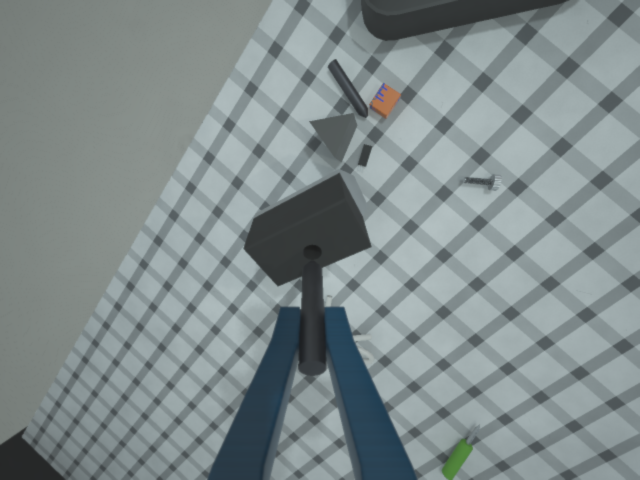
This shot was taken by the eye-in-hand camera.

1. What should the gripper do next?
It's lined up and straight, so push it straight in.
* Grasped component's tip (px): [312, 262]
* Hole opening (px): [312, 252]
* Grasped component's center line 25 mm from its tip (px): [312, 297]
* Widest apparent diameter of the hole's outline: 19 px
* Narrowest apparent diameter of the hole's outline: 15 px
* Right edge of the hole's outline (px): [322, 252]
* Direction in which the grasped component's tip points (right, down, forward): [0.00, -0.60, 0.80]
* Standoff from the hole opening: 9 mm
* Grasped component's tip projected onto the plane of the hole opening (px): [312, 252]
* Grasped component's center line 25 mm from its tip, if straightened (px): [312, 297]
